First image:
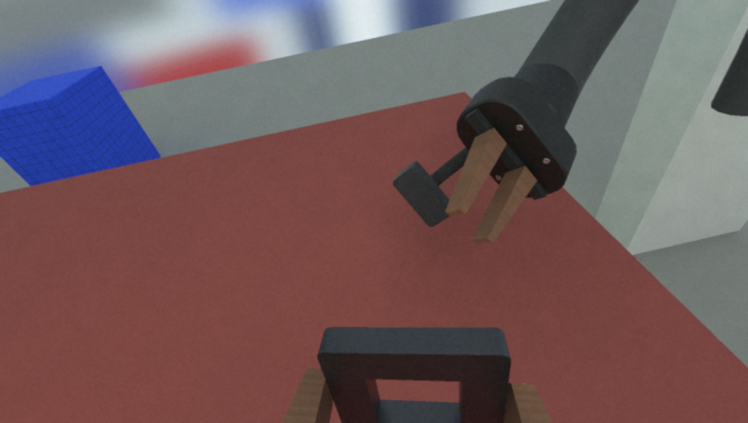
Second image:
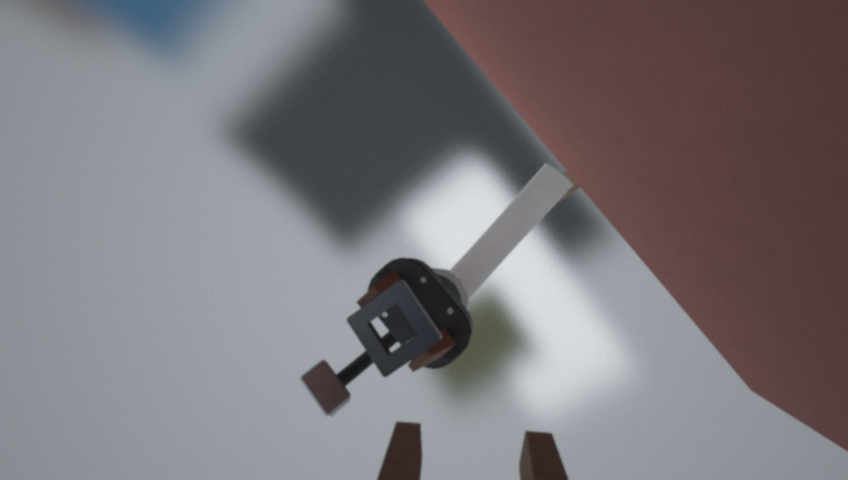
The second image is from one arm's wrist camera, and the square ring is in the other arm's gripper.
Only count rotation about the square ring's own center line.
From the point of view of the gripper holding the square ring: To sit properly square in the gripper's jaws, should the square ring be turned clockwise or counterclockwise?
Clockwise
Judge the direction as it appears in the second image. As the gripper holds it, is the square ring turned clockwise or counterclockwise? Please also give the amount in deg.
Clockwise, 6 degrees
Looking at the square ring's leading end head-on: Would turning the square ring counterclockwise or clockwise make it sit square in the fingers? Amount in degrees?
Counterclockwise, 6 degrees
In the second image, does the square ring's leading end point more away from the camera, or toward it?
Toward
